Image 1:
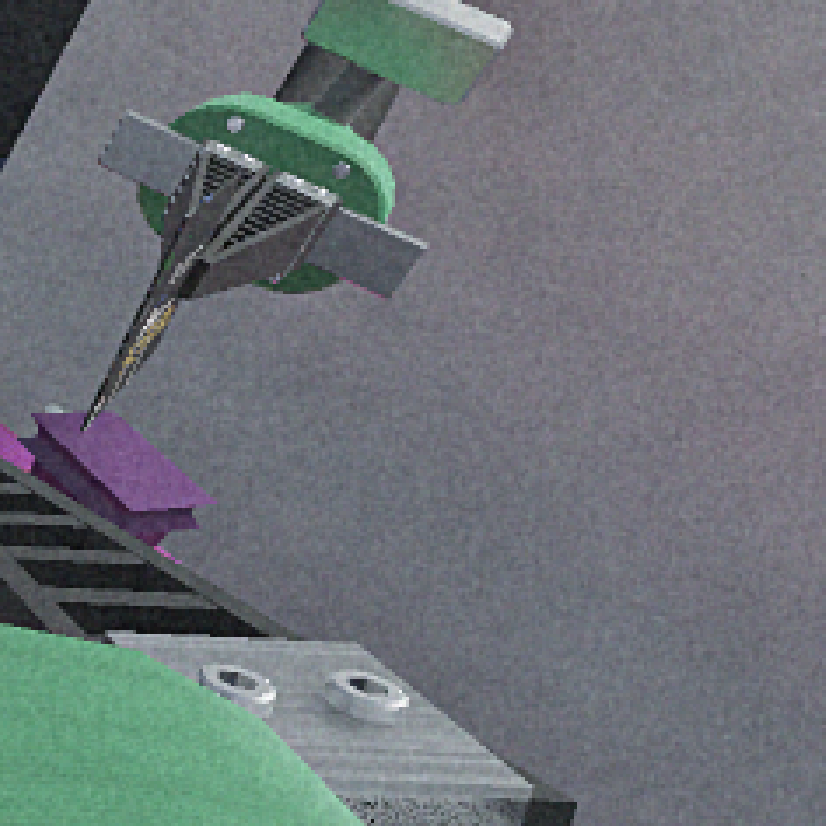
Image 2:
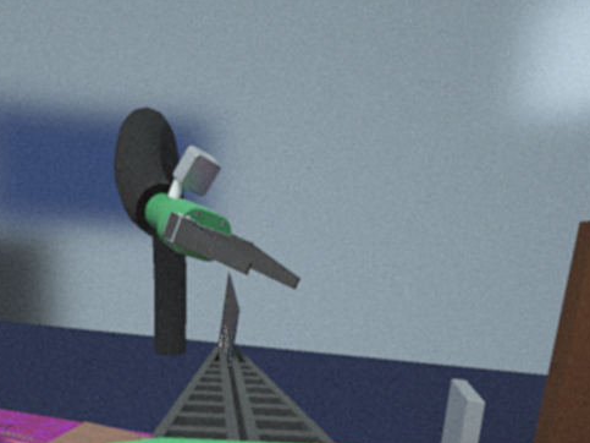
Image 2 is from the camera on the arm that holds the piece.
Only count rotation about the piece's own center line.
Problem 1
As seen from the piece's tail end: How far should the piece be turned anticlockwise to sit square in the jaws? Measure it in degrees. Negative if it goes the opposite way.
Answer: 4.8
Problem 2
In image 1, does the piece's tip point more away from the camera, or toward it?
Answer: Toward
